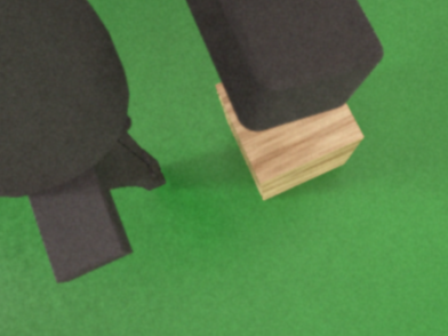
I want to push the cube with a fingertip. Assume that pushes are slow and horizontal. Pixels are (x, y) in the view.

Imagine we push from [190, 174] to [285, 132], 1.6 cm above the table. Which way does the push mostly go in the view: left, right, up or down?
right

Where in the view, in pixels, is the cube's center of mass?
[286, 128]

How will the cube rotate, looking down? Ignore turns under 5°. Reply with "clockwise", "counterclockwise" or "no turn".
no turn
